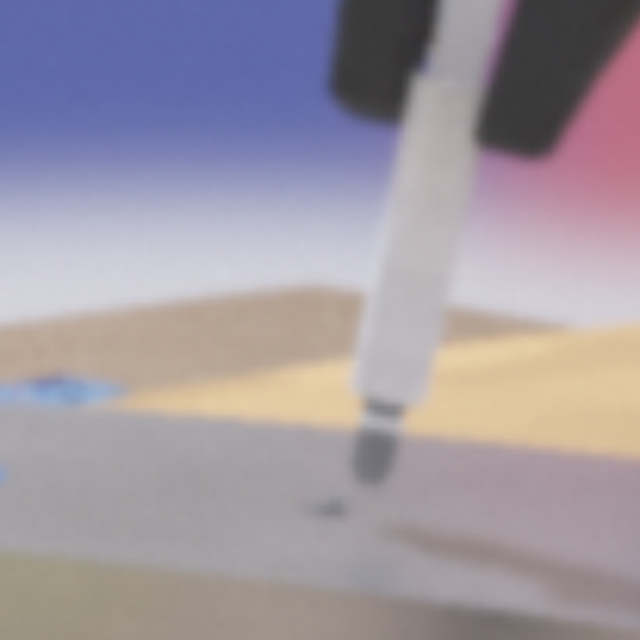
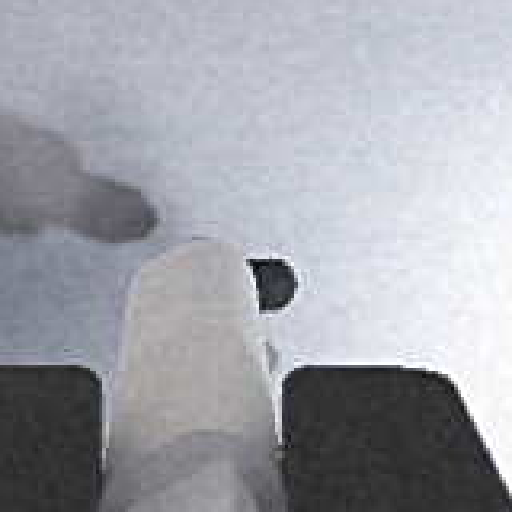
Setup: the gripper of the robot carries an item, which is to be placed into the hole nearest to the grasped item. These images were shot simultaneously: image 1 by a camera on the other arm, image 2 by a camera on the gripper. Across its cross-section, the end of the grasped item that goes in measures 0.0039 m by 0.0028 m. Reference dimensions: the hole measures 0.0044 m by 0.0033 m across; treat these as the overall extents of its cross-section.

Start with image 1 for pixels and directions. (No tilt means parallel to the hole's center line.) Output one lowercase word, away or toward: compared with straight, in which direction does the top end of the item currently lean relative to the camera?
toward
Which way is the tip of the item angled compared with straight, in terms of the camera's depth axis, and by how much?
Away from the camera, 2°
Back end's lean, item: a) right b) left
a
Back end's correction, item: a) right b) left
b
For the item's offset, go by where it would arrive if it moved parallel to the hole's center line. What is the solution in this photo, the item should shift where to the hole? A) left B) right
A
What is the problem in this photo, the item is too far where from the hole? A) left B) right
B
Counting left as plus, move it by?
3.9 mm
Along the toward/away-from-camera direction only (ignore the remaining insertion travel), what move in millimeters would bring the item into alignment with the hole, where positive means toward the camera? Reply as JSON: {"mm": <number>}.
{"mm": -4.2}
